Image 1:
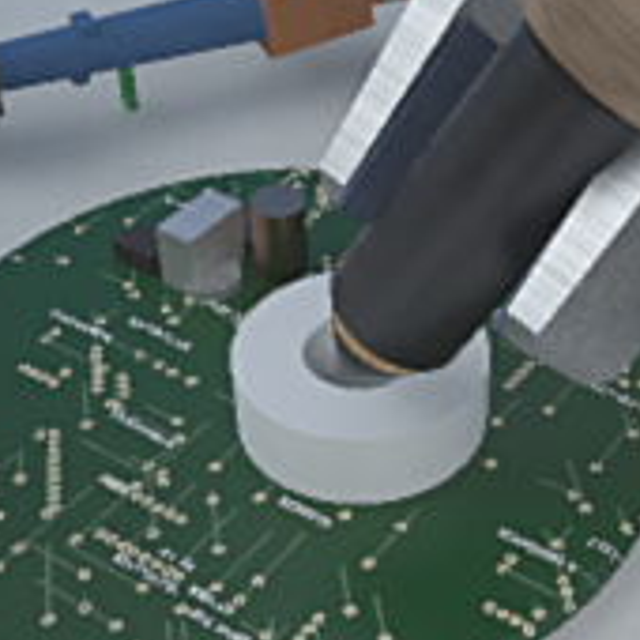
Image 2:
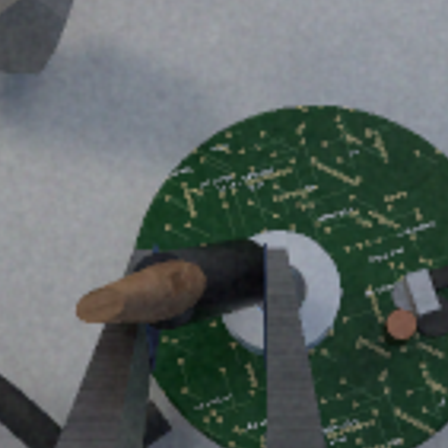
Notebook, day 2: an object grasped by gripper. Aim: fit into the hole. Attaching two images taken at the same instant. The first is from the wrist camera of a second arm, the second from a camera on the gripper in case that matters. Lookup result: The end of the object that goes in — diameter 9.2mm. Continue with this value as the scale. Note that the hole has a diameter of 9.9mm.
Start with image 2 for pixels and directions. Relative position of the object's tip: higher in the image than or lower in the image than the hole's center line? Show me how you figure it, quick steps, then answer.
Tip at (258, 269), hole at (279, 290)
Gap along the axis ≈ 3.5 mm
Pushed straight in, it lands at (258, 274)
Its miss has a component of 15.6 px up in the image
Scale that way ≈ 5.39 px/mm
Offset = 15.6 / 5.39 = 2.9 mm
=> Higher
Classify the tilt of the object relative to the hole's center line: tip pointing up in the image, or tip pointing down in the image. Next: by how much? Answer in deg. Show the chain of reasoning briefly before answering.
Tip at (258, 269)
50 mm back along its center line: (111, 302)
If it were straight, that would be at (253, 179)
The difference has a component of 111.0 px down in the image
At about 7.16 px/mm, that's 111.0 / 7.16 = 15.5 mm
Its tail end leans asin(15.5 / 50) = 18° that way, so its tip points up in the image
=> Up, 18°
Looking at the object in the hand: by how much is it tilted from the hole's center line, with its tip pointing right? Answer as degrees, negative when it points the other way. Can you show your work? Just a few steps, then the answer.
Tip at (258, 269)
50 mm back along its center line: (111, 302)
If it were straight, that would be at (253, 179)
The difference has a component of 143.1 px left
At about 7.38 px/mm, that's 143.1 / 7.38 = 19.4 mm
Its tail end leans asin(19.4 / 50) = 23° that way, so its tip points right
=> +23
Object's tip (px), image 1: (360, 356)
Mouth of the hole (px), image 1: (361, 349)
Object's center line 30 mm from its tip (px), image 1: (555, 113)
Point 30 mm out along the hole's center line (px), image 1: (350, 45)
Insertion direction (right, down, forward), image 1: [-0.05, 0.75, 0.66]
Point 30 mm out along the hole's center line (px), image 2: (281, 246)
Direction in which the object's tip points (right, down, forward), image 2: [0.37, -0.10, 0.92]
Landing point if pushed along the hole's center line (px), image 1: (361, 387)
